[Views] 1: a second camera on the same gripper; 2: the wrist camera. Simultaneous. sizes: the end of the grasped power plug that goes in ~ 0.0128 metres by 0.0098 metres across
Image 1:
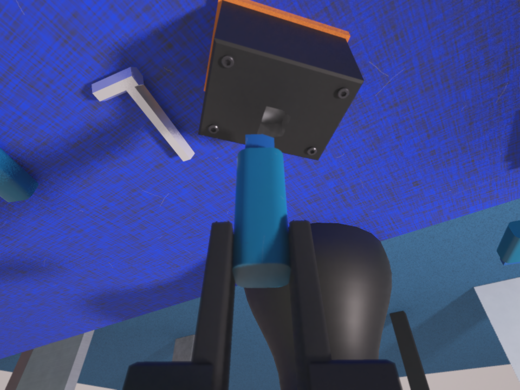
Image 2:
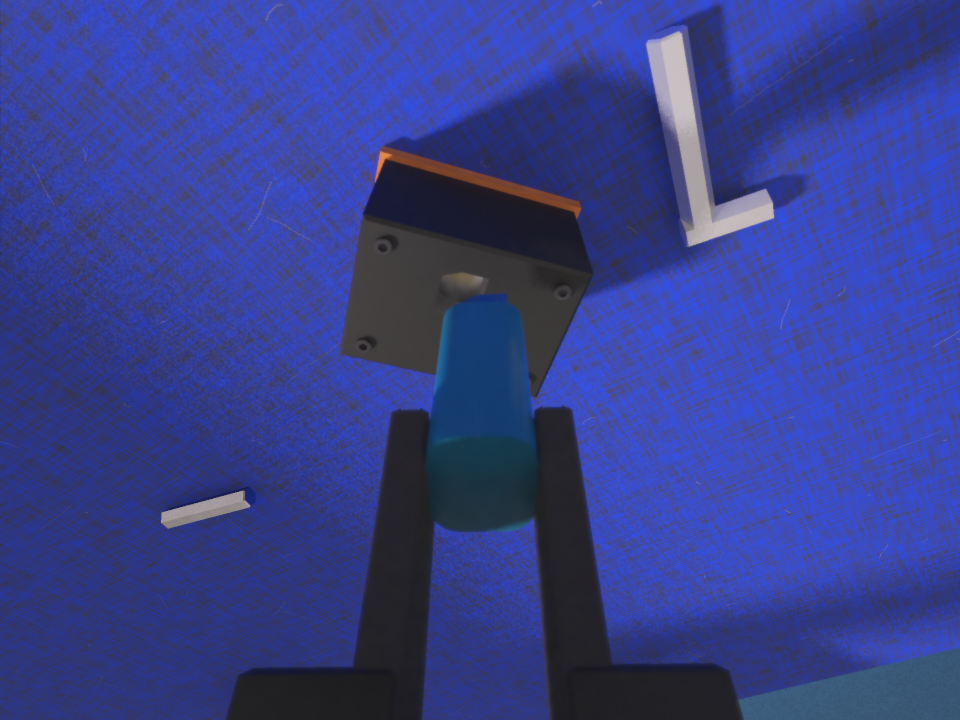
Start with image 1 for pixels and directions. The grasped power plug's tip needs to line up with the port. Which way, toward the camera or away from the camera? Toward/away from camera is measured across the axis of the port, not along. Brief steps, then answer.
Image 1: leading end at (260, 146), port at (274, 123)
Image 2: leading end at (483, 321), port at (459, 297)
Let g be the gap along the axis, d the offset away from image 1's camera, and s the offset to the right in image 1
s ≈ -5.5 mm
In image 1 it looks 7.7 mm out along the axis: 0.59 g + 0.81 d + 0.03 s = 7.7
In image 2 it looks 4.6 mm out along the axis: 0.53 g - 0.84 d + 0.1 s = 4.6
Solving: g = 11.7 mm, d = 1.2 mm
Final answer: Toward

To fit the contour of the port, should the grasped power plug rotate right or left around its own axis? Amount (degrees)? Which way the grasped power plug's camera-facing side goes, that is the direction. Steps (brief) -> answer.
Across its leading end, its midline runs from (246, 147) to (273, 146)
Matched to the port, that would run from (247, 144) to (273, 149)
So it's rolled about 17° left
Final answer: Right, 17 deg

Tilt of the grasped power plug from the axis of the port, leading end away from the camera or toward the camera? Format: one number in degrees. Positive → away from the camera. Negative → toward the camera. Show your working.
If it were straight, the grasped power plug would be seen about 40° from end-on
It's seen about 46° from end-on
Its back end leans 46 - 40 = 6° away from the camera, so its leading end points toward the camera
Final answer: -6
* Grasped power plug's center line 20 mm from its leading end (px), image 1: (260, 191)
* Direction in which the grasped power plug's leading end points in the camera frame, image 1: [-0.01, -0.82, 0.58]
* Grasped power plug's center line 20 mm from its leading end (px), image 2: (482, 373)
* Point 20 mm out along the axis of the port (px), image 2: (456, 350)
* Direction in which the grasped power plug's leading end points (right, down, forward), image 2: [0.01, -0.53, 0.85]
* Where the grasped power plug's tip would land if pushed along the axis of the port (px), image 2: (483, 292)
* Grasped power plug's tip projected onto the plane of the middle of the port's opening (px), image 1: (260, 126)

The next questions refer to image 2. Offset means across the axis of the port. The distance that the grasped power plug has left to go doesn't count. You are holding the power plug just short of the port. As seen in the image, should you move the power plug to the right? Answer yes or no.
No

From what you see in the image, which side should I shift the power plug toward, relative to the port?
The left

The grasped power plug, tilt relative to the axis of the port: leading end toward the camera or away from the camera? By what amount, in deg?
Away, 6 deg
